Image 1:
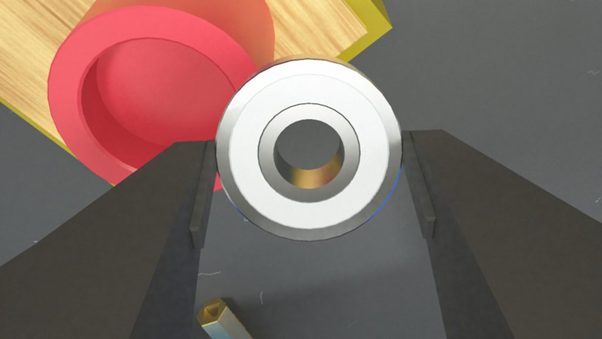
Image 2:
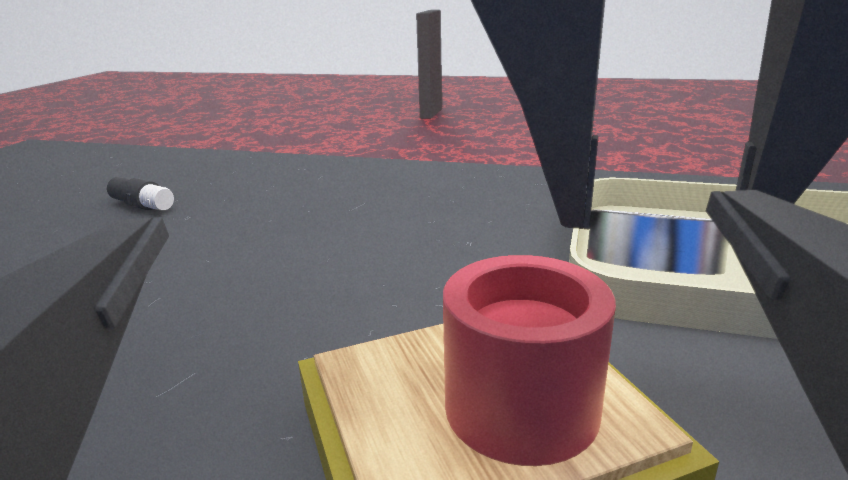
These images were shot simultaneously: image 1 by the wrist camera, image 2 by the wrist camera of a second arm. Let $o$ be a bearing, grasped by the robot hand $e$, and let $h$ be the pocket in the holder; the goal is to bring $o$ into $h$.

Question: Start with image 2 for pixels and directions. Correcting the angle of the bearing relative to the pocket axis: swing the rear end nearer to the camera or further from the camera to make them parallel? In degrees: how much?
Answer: nearer, 21 degrees
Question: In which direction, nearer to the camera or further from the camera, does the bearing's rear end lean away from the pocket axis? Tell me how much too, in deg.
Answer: further, 21 degrees
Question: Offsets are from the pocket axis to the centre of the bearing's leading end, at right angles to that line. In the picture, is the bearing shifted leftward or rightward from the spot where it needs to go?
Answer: It's shifted rightward.
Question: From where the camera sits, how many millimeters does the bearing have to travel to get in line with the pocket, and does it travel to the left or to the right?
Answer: 29.1 mm, to the left
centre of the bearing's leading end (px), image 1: (307, 139)
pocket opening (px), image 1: (160, 114)
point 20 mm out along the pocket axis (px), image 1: (138, 174)
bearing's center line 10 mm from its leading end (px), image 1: (308, 152)
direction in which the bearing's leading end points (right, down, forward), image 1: [0.00, -0.26, 0.96]
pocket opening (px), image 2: (527, 292)
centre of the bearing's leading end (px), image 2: (652, 263)
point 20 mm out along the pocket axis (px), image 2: (530, 221)
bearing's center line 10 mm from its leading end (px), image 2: (657, 221)
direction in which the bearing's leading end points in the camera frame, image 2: [-0.08, 0.99, 0.09]
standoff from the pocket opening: 11.8 mm
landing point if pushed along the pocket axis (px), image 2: (646, 306)
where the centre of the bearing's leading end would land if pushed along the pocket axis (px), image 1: (306, 106)
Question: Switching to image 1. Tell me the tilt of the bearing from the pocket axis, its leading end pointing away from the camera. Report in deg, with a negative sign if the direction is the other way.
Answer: 20
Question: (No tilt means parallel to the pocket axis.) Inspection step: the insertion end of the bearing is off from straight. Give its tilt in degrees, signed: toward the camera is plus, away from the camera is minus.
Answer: -20°
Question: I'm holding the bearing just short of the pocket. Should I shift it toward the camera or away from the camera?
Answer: I should shift it away from the camera.
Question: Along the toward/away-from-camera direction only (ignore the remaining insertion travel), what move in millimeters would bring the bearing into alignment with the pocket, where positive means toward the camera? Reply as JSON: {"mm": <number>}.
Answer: {"mm": -7.5}
